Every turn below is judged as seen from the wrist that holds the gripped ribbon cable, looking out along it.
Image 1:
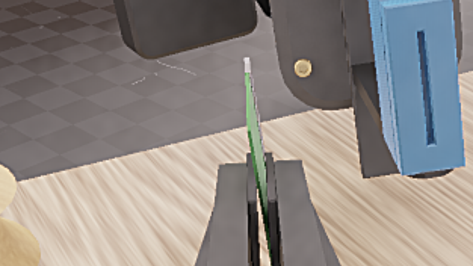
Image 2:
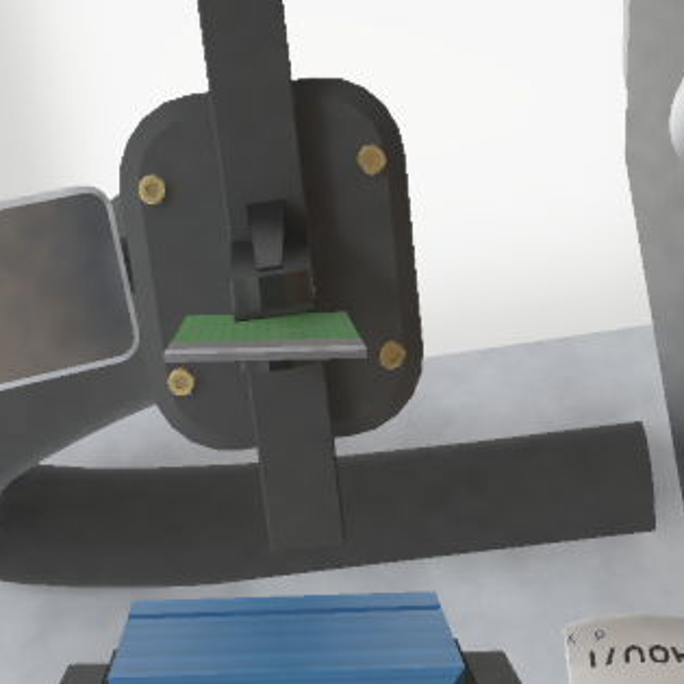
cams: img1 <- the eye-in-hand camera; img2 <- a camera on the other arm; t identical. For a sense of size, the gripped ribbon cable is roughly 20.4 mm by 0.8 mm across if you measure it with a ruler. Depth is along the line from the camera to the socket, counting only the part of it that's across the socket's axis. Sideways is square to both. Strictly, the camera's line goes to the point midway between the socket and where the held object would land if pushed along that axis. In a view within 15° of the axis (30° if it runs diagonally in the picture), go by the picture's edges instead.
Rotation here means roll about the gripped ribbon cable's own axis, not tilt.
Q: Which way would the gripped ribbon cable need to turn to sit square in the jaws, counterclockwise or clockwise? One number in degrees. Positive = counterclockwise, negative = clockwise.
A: -6
